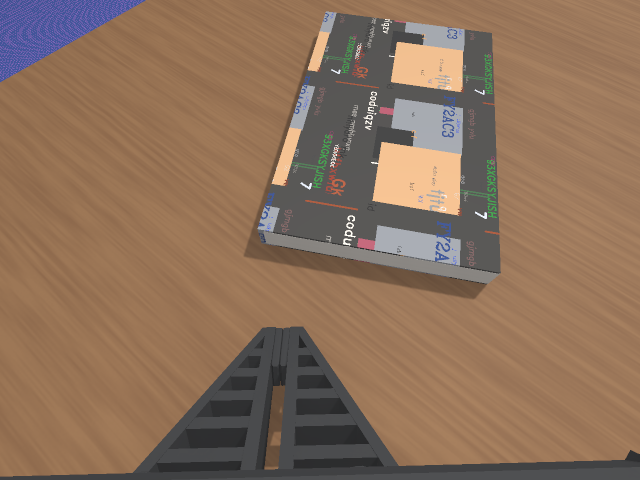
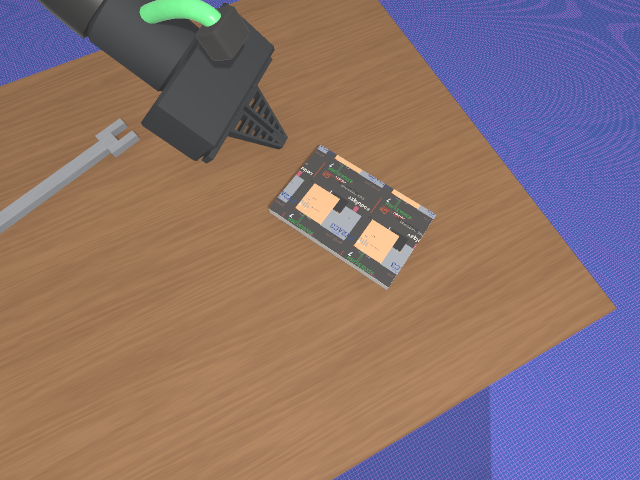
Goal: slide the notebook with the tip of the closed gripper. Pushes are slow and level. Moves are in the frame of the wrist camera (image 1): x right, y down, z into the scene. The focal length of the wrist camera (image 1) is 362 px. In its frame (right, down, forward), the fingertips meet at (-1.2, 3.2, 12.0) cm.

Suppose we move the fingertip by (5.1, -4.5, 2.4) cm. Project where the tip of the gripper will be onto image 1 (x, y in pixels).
(417, 207)

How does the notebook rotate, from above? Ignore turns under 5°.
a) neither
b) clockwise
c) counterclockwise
c
